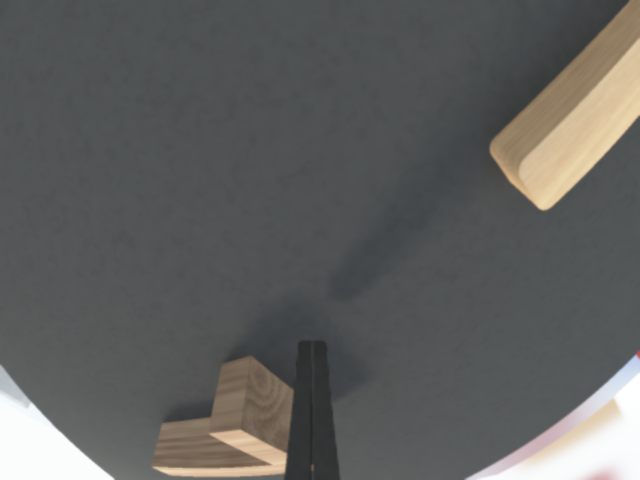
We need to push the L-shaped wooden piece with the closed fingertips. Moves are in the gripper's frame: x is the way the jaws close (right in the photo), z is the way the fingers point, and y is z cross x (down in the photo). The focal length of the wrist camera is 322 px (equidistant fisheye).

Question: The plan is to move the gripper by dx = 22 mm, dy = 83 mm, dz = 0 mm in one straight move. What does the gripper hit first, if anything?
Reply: Nothing

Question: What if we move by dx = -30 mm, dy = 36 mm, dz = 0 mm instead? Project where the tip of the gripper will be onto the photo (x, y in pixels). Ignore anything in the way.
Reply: (242, 394)

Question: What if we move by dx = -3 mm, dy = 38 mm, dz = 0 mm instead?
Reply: (306, 397)

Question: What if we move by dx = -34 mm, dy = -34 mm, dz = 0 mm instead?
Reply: (192, 268)

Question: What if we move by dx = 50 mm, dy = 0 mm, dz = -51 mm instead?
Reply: (490, 474)
